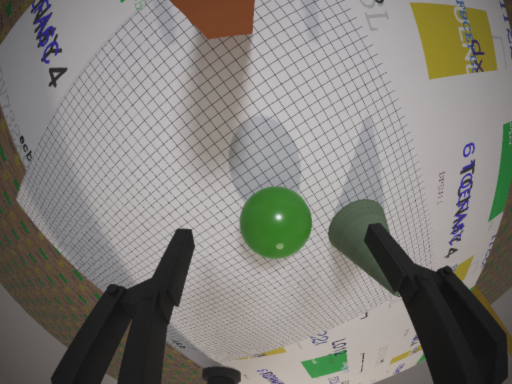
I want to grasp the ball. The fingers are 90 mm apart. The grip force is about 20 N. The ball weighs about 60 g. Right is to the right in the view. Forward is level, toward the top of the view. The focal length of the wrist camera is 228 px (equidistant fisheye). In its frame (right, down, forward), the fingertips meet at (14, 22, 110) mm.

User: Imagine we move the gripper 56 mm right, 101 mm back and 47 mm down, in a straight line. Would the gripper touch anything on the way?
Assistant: Yes

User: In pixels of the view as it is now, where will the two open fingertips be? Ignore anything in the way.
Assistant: (280, 290) and (367, 281)

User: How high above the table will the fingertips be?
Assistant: 43 mm

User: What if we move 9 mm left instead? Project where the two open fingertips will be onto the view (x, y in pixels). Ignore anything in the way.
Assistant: (176, 237) and (351, 233)

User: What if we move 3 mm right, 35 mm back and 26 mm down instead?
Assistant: (212, 254) and (341, 250)
